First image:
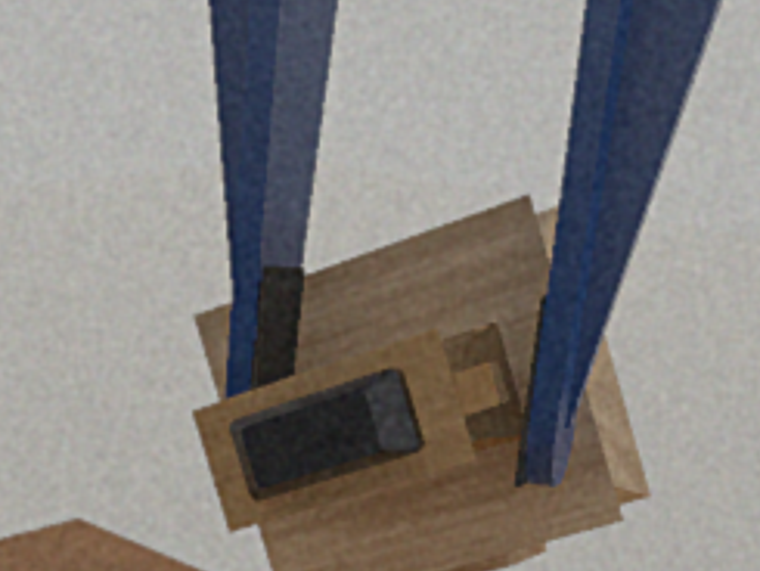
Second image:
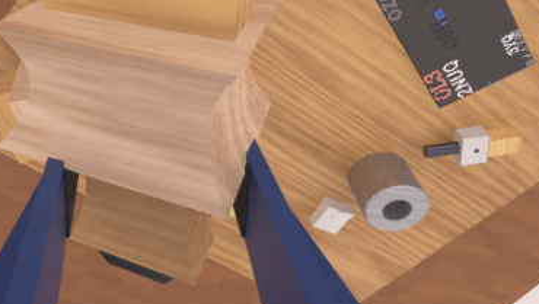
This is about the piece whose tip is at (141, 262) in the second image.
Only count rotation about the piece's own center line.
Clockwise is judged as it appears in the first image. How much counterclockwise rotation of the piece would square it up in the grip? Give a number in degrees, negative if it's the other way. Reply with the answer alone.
-25
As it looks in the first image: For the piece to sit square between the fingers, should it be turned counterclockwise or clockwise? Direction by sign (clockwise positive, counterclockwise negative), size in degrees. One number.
+25
